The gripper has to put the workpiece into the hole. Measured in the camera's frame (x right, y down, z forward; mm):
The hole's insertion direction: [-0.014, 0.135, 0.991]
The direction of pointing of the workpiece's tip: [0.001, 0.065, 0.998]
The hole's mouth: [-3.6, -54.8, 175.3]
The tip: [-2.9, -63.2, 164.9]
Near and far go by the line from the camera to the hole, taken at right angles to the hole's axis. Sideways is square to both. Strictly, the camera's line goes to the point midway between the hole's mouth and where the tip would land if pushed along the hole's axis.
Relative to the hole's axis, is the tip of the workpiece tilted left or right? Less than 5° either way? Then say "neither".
neither
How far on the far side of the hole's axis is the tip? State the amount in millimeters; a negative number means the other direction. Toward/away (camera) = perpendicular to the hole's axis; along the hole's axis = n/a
7
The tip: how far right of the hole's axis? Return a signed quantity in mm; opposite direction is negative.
1
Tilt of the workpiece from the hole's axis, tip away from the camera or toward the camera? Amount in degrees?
away, 4.0°
